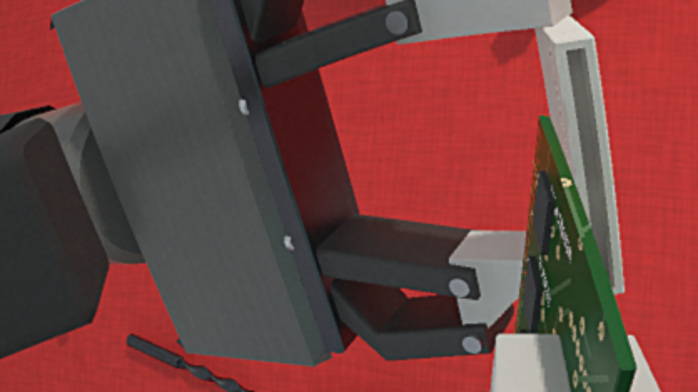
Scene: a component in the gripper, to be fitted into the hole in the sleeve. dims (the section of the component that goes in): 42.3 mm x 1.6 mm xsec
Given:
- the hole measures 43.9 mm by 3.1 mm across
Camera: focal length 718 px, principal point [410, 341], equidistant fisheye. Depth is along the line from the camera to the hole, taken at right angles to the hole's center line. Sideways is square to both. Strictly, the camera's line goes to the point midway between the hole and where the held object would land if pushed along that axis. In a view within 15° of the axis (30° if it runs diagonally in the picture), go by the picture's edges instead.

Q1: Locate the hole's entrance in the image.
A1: [594, 176]

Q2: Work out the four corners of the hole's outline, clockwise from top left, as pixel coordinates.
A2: [565, 50], [585, 47], [615, 287], [598, 290]

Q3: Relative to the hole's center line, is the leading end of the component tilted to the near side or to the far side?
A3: Near side

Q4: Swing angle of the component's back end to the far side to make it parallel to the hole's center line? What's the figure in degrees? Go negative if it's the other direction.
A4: -9

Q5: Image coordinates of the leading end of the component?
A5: [530, 237]

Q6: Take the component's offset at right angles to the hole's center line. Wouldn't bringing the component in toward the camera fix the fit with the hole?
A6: Yes

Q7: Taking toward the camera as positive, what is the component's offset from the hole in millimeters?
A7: -2.4 mm

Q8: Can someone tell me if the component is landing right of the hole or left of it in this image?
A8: It's landing left of it.

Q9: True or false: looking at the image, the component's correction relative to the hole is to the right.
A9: True

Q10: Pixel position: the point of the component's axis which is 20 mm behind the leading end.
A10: [548, 317]

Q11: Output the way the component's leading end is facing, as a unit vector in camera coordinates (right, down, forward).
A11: [0.01, -0.67, 0.75]

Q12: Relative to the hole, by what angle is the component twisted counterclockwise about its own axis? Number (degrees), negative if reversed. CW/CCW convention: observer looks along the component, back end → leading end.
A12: -13

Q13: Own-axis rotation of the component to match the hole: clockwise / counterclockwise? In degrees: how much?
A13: Counterclockwise, 13 deg

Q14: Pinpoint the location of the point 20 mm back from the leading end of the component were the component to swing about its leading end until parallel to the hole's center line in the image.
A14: [544, 300]

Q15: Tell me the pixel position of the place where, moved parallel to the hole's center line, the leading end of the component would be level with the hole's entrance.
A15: [525, 214]
